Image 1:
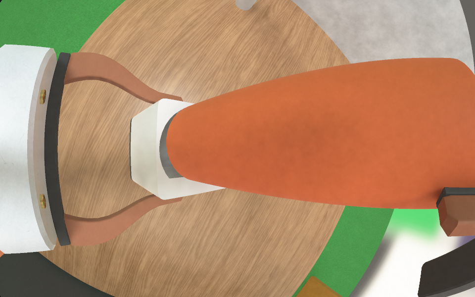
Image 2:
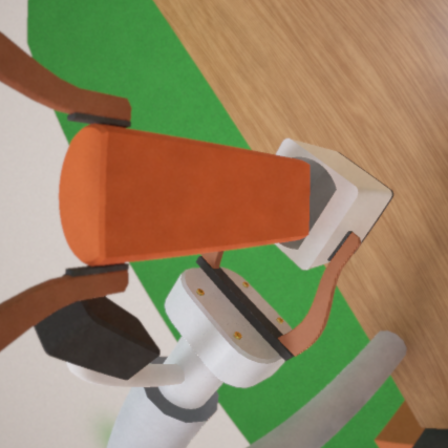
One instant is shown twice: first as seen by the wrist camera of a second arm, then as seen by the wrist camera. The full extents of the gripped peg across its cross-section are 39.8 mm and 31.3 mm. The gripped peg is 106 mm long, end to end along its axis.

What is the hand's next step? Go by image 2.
Turn the gripped peg 34° clockwise, as seen from its tail end. Shift the gripped peg 2.6 mm to the near side. Then push it straight in.
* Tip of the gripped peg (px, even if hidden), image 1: (199, 142)
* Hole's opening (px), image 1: (198, 149)
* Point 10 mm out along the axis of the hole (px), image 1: (210, 149)
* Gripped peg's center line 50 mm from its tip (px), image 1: (289, 137)
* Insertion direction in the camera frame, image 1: [-0.75, 0.00, 0.66]
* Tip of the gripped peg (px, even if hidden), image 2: (290, 199)
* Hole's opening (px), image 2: (296, 203)
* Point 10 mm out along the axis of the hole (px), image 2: (285, 203)
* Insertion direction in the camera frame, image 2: [0.62, 0.01, 0.78]
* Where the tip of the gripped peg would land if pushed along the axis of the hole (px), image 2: (291, 199)
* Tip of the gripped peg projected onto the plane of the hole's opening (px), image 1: (198, 143)
